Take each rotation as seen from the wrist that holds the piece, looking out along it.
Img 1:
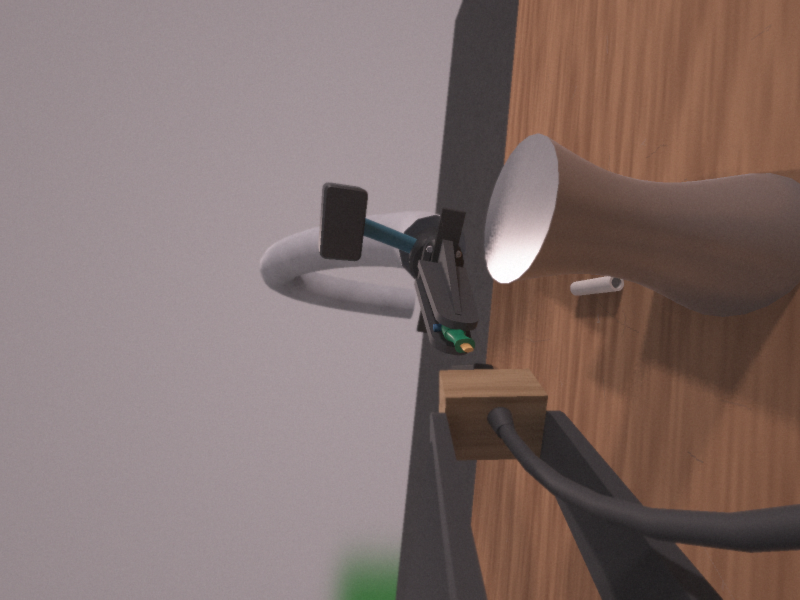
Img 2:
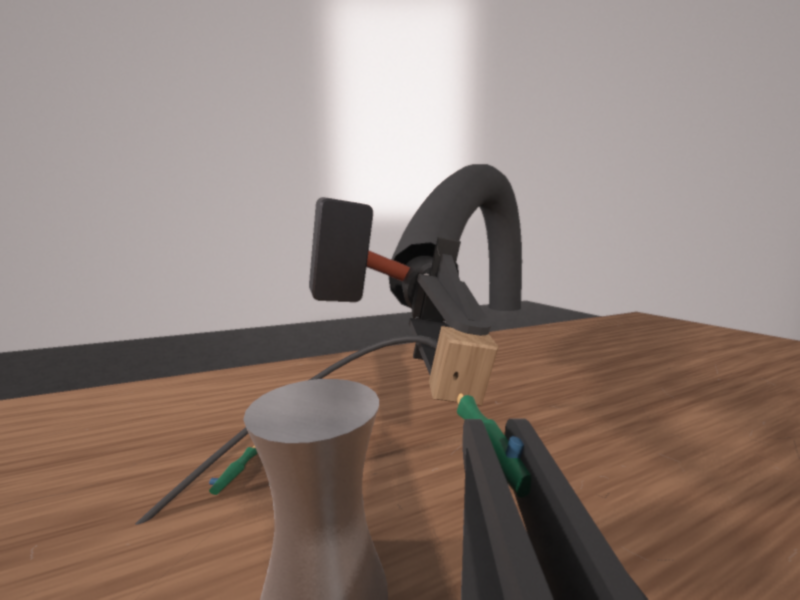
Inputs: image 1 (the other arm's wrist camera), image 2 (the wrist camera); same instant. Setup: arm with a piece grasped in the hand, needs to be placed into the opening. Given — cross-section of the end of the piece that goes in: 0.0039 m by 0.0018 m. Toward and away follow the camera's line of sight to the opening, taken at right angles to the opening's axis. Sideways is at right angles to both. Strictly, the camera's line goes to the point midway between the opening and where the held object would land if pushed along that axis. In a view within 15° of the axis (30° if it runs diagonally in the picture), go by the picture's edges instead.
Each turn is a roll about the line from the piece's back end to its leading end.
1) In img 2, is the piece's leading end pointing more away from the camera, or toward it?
Away
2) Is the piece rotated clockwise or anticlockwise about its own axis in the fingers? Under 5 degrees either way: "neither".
Clockwise
